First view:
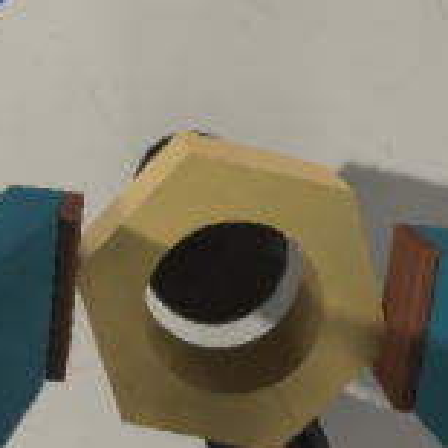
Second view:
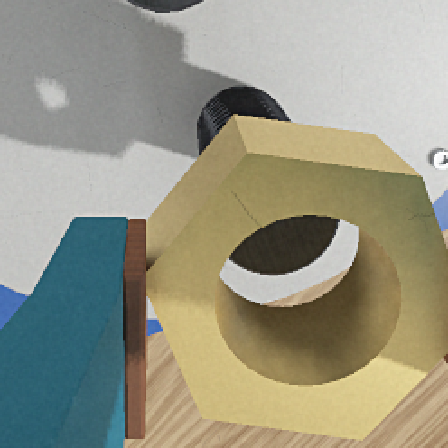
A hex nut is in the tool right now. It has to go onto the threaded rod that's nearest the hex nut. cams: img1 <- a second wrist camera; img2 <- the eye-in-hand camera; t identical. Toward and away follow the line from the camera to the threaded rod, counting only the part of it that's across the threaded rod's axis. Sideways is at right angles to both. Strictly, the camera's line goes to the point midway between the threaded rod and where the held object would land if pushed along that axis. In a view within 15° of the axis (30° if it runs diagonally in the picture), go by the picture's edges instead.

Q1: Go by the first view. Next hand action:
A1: It's lined up and straight, so push it straight on.
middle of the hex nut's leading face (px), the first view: (220, 270)
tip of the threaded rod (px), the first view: (215, 256)
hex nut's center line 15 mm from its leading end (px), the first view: (230, 298)
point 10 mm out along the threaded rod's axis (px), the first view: (221, 273)
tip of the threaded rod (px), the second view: (274, 216)
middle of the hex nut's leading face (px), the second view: (282, 237)
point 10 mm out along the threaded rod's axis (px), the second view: (283, 240)
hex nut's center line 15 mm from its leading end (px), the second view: (299, 282)
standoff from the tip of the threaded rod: 8.7 mm
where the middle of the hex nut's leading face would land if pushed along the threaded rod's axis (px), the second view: (274, 216)
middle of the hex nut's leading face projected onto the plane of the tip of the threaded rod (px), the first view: (215, 256)

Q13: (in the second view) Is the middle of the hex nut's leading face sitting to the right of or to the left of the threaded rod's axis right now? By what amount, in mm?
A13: 0.0 mm
